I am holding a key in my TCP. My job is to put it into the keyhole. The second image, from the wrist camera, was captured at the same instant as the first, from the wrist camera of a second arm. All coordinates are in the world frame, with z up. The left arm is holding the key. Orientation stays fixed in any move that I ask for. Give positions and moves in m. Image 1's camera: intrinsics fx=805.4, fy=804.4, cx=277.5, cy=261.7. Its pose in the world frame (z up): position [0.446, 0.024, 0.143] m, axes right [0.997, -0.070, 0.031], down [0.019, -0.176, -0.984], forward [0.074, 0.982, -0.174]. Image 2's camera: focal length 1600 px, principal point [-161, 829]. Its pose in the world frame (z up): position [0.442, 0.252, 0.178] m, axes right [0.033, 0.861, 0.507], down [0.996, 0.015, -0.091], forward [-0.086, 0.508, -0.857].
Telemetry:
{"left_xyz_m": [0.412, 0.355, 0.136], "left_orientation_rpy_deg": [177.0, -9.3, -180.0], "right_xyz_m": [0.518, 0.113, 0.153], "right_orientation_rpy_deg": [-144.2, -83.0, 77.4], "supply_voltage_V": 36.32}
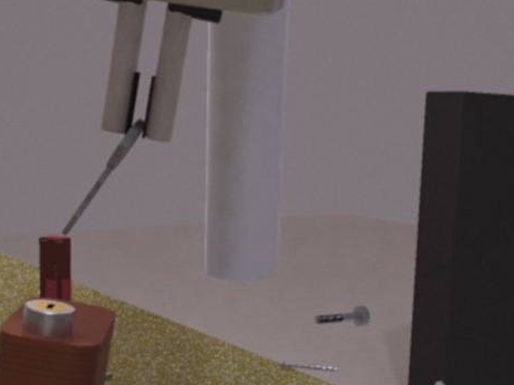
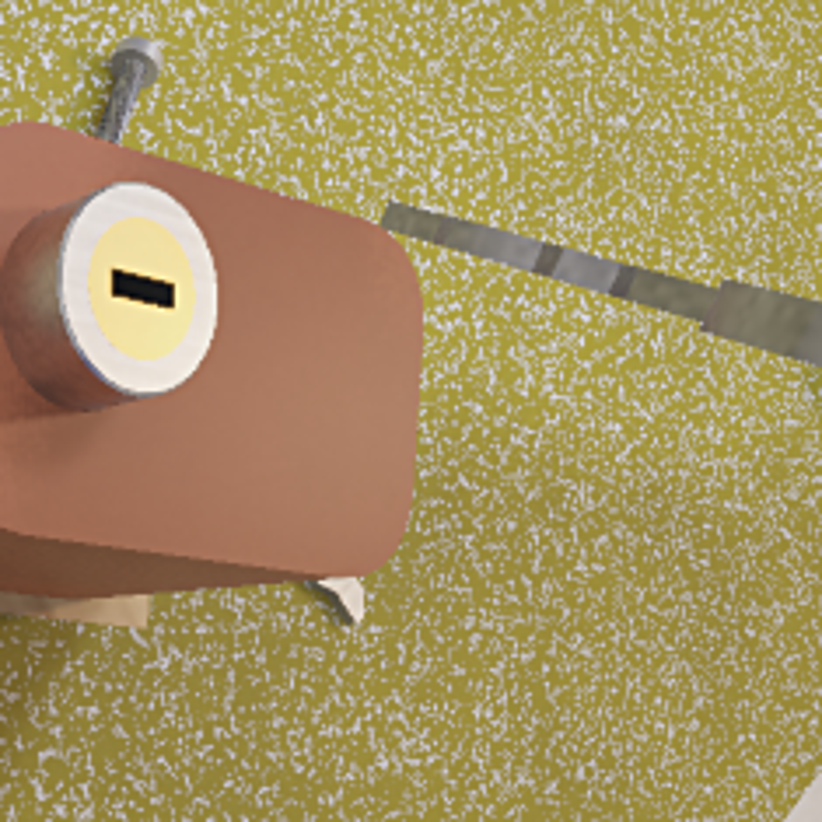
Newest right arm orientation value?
[-144.2, -83.0, 77.4]
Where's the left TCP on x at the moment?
0.412 m
